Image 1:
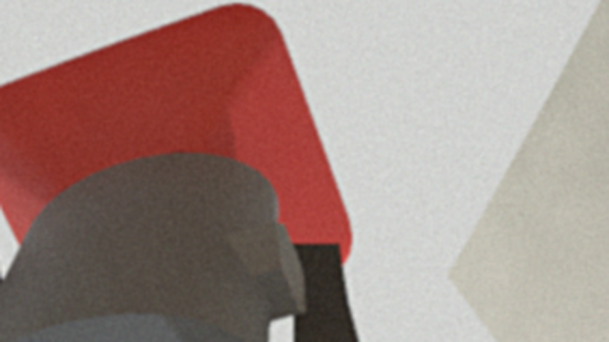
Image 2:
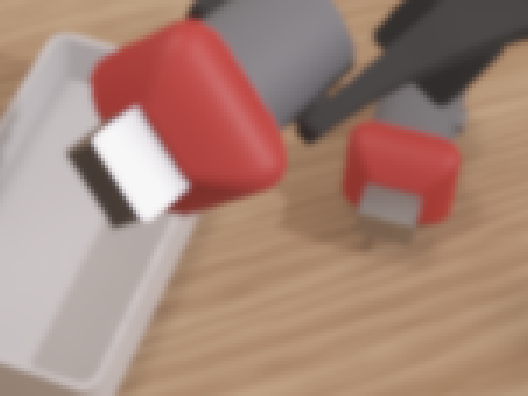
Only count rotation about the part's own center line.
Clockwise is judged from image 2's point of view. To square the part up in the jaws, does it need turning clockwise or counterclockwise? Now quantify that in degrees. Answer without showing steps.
19° counterclockwise
